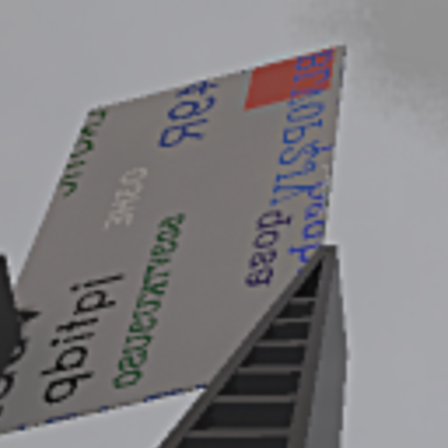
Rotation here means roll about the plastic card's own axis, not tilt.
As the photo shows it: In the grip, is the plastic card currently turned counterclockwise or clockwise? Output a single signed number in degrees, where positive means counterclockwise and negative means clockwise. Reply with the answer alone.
12
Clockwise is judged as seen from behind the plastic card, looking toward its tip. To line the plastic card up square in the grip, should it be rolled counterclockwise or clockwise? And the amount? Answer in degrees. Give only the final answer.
12° clockwise
